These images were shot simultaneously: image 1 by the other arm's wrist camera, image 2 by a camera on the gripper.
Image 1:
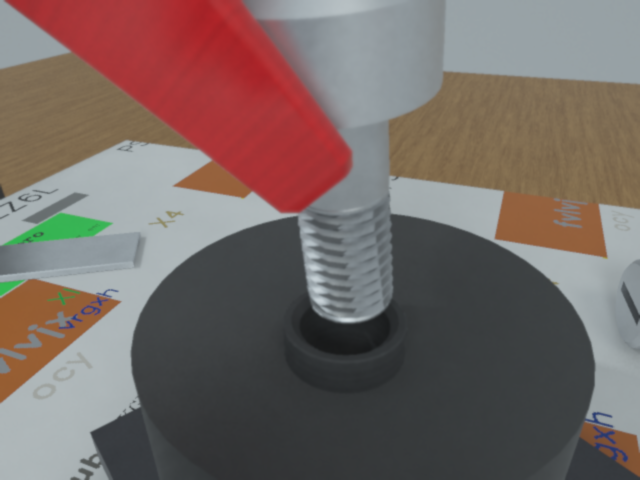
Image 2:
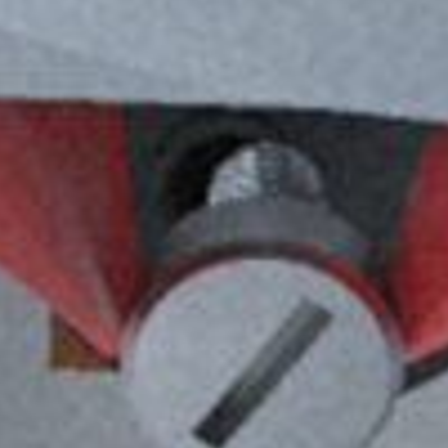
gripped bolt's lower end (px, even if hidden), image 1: [350, 295]
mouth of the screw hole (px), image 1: [344, 318]
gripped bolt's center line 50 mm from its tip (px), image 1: [333, 90]
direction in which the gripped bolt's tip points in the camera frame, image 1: [0.10, 0.80, 0.59]
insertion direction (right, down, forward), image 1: [0.01, 0.87, 0.50]
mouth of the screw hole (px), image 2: [229, 192]
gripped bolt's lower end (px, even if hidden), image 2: [268, 193]
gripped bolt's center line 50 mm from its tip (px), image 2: [263, 313]
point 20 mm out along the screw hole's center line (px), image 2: [240, 239]
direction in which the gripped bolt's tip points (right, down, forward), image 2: [0.00, -0.44, 0.90]
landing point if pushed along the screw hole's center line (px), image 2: [267, 190]
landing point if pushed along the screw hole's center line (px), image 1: [350, 300]
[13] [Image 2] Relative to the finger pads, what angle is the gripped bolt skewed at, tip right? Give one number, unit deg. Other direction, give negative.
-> 2
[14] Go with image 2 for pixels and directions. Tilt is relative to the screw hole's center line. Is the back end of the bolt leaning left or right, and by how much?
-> Left, 7°
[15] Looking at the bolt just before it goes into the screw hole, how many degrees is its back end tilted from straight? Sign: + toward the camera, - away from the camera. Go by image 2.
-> +5°
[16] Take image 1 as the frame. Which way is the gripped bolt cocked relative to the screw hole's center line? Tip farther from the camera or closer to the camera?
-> farther
